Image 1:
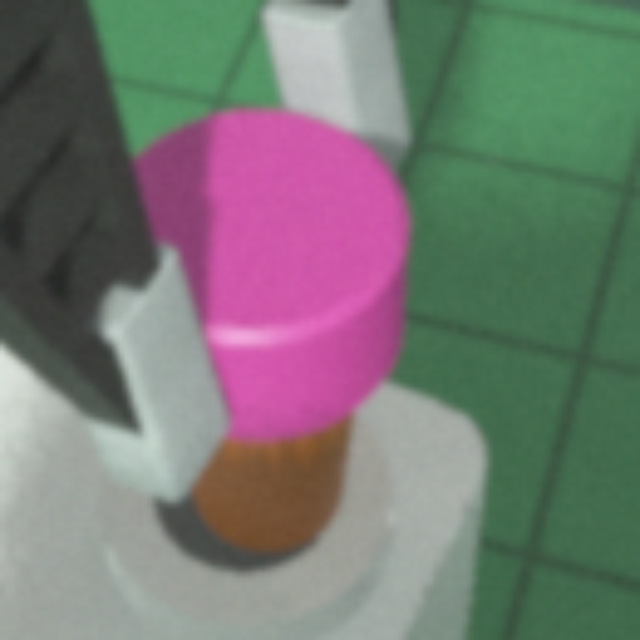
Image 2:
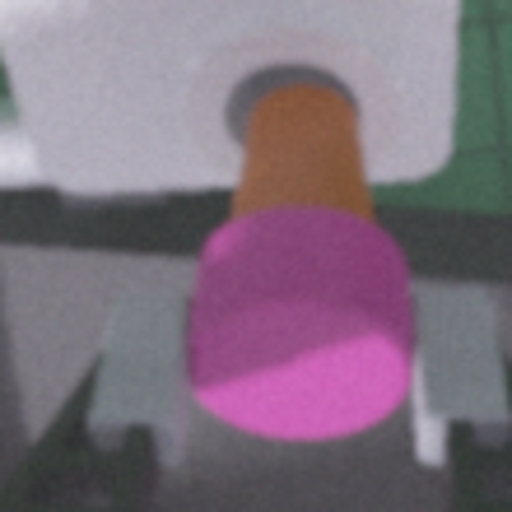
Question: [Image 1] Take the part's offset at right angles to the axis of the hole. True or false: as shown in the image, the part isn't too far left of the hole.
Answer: True
